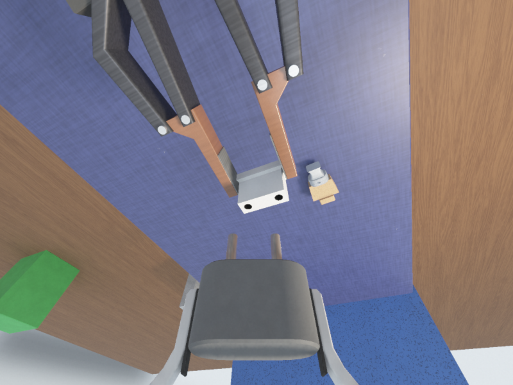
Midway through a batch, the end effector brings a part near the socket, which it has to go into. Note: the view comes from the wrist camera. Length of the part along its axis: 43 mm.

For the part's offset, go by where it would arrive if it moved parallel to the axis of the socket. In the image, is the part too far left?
Yes

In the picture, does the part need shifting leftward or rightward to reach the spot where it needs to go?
It needs shifting rightward.

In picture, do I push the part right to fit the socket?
Yes

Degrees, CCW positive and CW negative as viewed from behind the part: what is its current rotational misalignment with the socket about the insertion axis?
-23°

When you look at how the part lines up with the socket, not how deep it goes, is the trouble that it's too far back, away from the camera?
No

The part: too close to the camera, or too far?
Too close

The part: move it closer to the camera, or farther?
Farther
